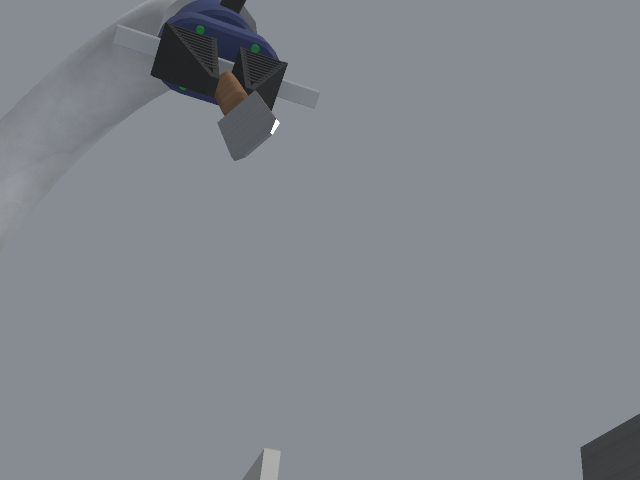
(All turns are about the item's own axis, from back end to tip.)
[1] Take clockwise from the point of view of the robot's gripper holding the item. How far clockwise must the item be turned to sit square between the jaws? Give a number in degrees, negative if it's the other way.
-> 32
